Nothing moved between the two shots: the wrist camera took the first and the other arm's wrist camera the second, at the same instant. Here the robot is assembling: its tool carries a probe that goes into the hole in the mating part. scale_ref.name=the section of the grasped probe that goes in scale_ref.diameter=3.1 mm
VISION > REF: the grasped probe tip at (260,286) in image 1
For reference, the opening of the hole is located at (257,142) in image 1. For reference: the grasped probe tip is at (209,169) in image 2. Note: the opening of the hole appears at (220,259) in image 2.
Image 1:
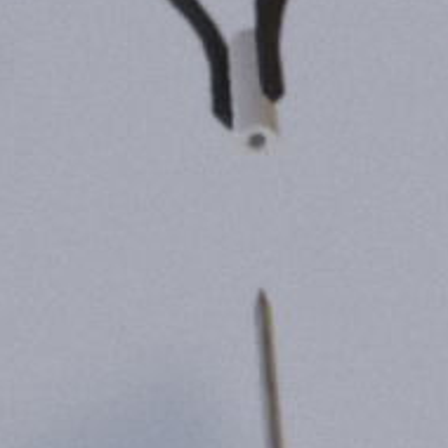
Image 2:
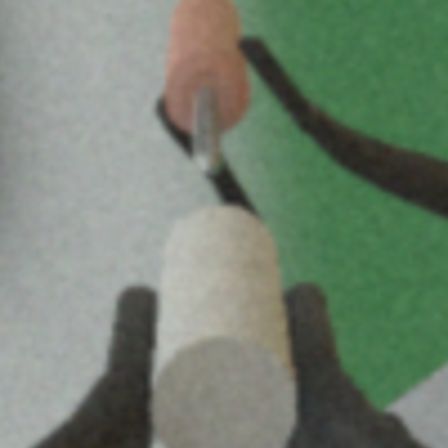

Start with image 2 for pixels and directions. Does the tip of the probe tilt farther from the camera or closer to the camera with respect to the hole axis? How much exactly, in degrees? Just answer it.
Farther, 0.3 deg
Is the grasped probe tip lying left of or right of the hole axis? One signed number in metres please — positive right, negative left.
-0.001
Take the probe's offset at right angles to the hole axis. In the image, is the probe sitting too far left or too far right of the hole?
Left
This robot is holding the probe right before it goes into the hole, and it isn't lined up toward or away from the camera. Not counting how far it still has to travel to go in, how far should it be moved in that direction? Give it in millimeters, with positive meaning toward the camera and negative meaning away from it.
+2 mm
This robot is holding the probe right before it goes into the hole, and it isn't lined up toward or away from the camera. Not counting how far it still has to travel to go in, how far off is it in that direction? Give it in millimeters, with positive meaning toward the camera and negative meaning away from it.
-2 mm
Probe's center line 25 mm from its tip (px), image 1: (270,402)
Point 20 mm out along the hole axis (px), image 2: (219,198)
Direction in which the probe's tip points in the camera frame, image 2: [-0.01, 0.09, -1.00]
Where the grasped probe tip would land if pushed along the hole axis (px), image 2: (209,284)
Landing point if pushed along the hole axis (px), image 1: (248,138)
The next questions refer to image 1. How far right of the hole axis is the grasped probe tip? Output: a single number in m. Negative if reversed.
-0.002
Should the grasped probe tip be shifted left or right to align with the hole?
Right
